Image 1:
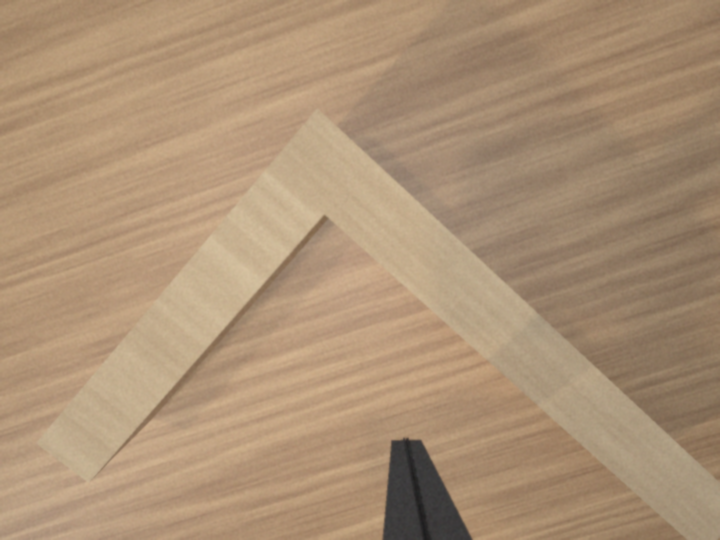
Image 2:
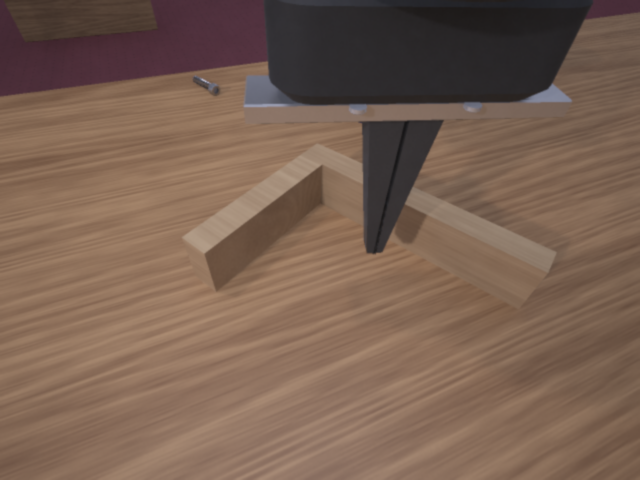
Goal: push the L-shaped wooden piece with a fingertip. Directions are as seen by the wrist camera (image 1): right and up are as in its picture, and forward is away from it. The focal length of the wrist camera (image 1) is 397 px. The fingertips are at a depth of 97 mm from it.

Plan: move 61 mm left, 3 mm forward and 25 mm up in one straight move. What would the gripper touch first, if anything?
The L-shaped wooden piece

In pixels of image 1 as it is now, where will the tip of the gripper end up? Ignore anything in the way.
(160, 348)

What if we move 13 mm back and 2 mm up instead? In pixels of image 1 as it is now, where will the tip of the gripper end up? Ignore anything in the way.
(412, 470)

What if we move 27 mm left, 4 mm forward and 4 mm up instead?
(296, 430)

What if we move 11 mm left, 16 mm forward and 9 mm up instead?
(359, 396)

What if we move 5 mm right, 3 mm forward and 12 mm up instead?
(423, 398)

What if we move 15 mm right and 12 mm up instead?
(468, 402)
